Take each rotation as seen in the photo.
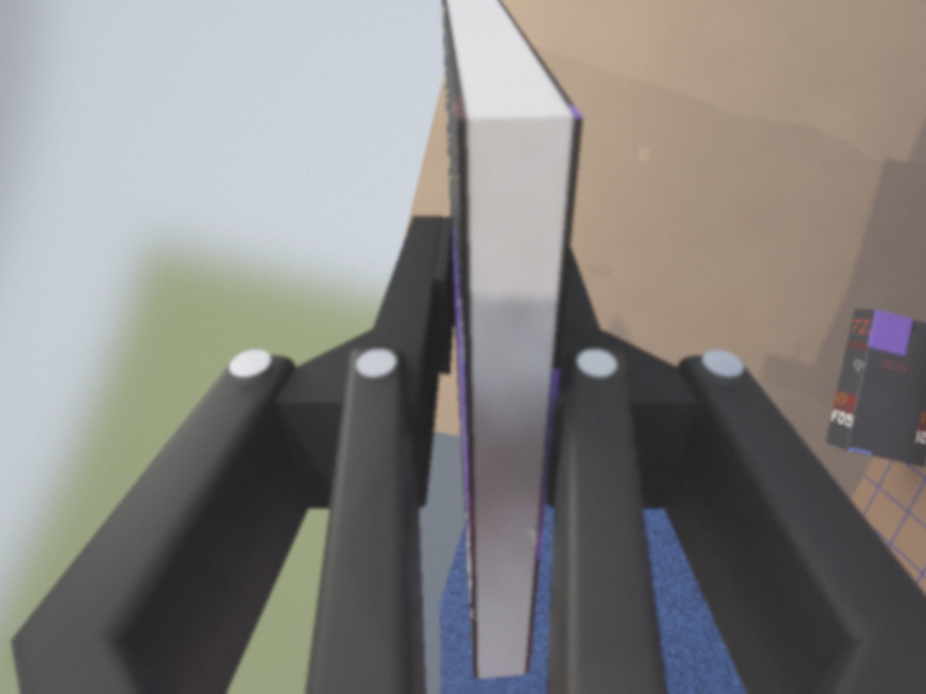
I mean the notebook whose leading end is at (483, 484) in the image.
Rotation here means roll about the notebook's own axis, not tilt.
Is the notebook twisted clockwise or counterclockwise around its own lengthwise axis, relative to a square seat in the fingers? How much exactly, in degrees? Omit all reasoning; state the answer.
5° counterclockwise
